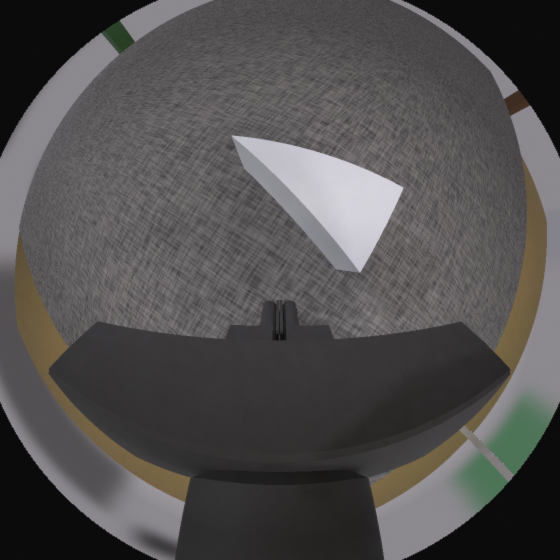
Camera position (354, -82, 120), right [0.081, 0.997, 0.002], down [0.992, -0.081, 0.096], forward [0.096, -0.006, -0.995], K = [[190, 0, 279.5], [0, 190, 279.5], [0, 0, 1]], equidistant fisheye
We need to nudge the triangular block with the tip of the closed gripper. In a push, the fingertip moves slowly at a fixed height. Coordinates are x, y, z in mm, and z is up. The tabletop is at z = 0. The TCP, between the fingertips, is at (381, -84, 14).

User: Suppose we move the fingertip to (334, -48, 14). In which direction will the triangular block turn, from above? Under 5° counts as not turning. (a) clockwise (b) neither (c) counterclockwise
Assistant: c
